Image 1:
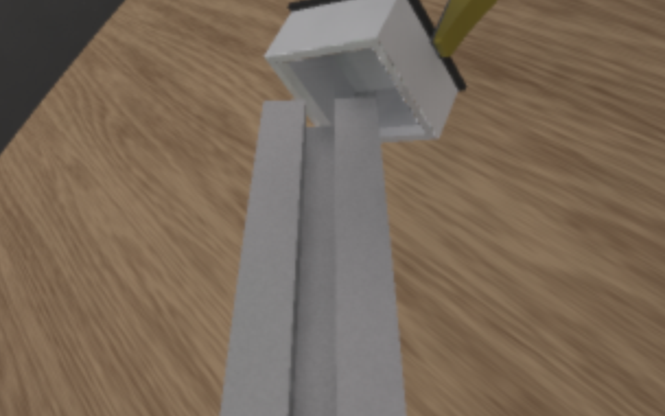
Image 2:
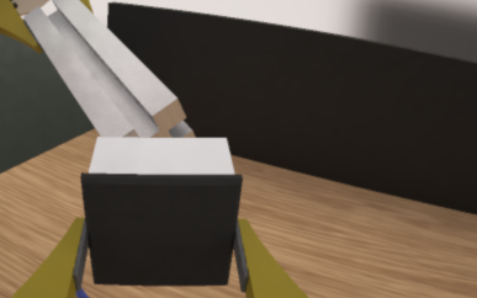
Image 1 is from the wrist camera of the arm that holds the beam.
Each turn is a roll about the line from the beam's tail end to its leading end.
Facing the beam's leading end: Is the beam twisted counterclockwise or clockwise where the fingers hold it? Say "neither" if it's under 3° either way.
clockwise
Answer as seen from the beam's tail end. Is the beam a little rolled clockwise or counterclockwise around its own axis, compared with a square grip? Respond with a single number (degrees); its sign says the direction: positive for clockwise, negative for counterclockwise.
-4
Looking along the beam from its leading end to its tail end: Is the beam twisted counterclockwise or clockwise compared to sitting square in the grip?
clockwise
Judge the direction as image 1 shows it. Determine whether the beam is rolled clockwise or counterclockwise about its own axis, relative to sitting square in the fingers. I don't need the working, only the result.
counterclockwise
